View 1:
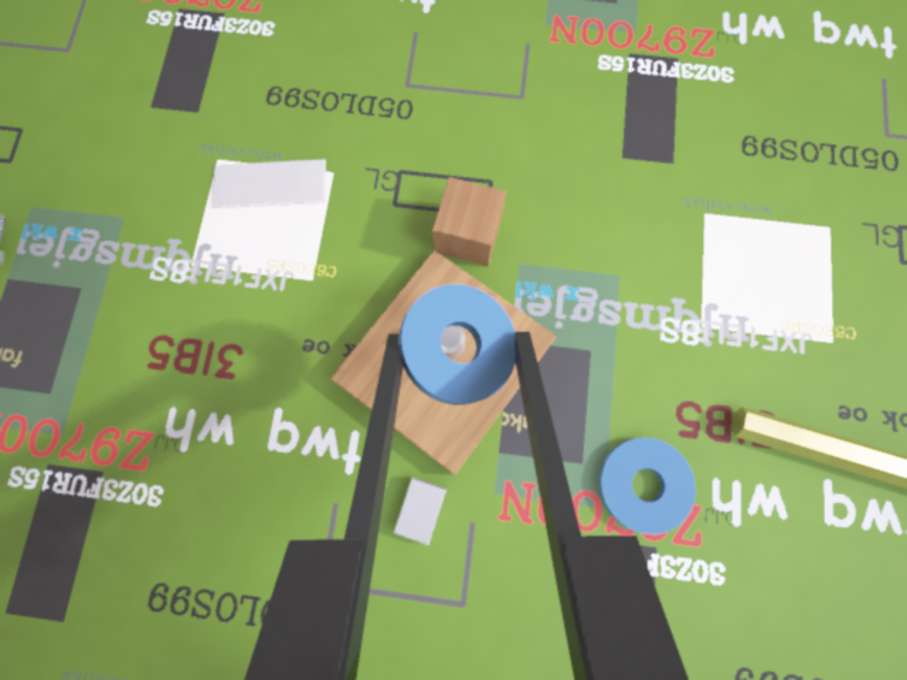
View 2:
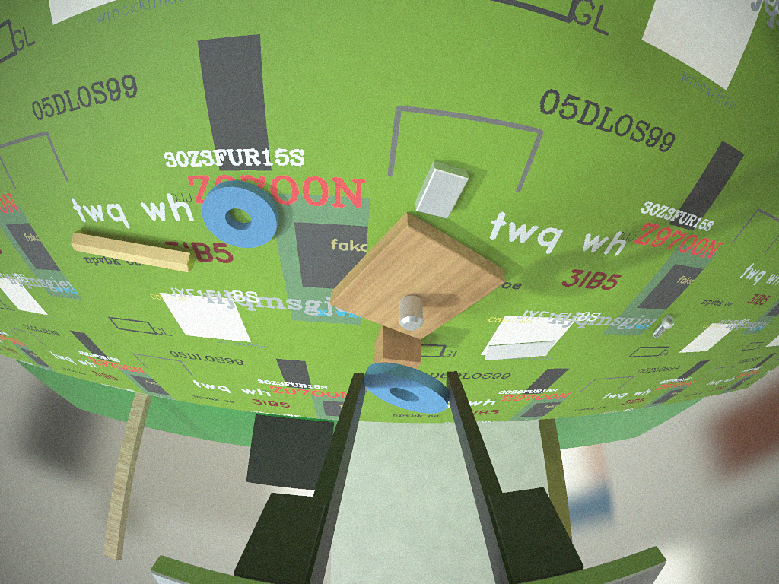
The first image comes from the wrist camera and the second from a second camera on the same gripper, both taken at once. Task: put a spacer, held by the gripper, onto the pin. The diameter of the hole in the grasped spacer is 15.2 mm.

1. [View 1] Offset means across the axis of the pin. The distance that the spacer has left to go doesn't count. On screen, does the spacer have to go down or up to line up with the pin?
Up

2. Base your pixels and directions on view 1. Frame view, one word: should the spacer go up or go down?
up

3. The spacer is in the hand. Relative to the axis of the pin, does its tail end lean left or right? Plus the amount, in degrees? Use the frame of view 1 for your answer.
right, 19 degrees

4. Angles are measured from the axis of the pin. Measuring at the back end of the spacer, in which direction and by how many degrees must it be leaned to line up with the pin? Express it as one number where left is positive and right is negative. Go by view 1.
+19°
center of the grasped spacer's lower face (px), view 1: (456, 346)
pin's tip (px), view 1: (449, 336)
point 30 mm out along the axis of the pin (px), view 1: (447, 318)
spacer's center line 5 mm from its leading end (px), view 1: (460, 342)
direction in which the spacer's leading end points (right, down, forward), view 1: [-0.32, 0.23, 0.92]
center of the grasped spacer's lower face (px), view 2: (407, 384)
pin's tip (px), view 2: (411, 325)
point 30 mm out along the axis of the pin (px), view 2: (413, 372)
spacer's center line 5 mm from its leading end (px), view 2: (404, 393)
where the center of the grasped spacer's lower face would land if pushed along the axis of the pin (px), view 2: (406, 312)
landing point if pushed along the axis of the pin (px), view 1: (457, 366)
